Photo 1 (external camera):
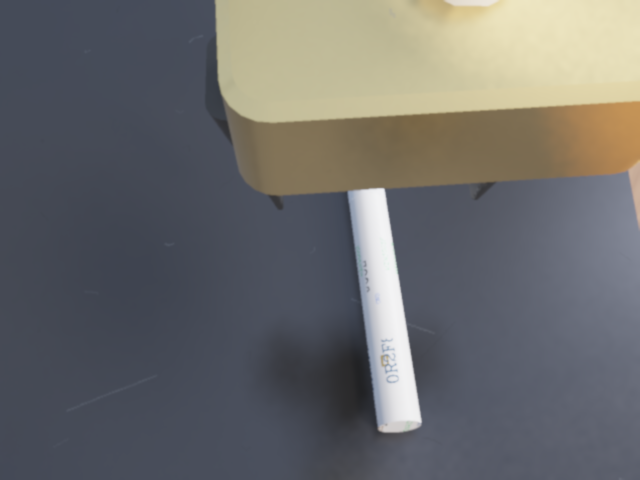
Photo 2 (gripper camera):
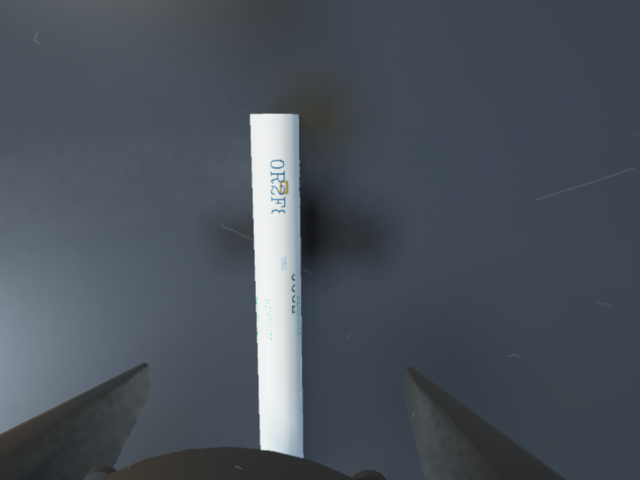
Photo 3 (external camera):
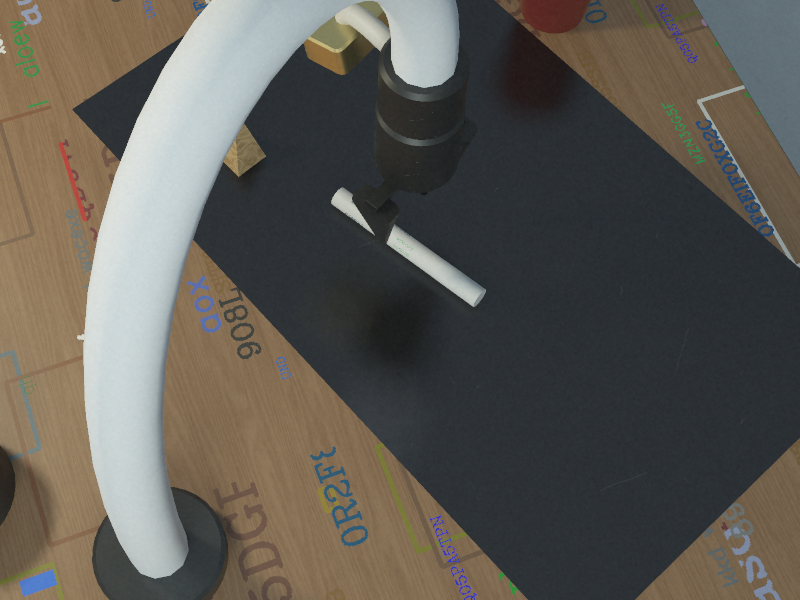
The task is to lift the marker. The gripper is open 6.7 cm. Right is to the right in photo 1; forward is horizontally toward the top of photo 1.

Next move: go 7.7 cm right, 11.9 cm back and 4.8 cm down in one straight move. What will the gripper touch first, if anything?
Nothing
